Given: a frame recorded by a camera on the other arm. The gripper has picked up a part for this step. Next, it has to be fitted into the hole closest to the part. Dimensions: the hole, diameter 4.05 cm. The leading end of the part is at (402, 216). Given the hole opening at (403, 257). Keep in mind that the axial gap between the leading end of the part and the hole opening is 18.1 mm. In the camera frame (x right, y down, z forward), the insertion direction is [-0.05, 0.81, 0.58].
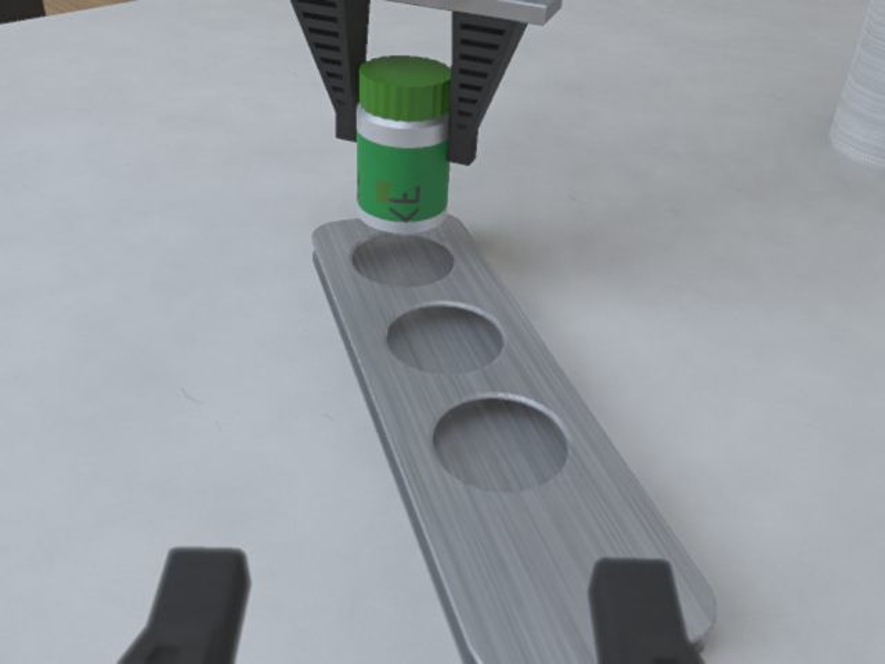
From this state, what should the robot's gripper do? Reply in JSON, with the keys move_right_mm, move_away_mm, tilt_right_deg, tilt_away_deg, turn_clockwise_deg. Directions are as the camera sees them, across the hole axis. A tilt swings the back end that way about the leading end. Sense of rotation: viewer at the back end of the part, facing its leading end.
{"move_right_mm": 1.0, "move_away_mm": -0.4, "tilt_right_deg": 0, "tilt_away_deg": 0, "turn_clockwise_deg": 0}
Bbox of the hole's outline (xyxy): [351, 231, 454, 285]
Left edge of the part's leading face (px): (362, 214)
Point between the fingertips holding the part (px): (404, 148)
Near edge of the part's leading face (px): (401, 235)
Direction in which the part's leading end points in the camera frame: [-0.06, 0.81, 0.58]
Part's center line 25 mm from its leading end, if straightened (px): (403, 155)
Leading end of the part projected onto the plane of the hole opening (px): (400, 256)
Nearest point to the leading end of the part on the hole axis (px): (404, 216)
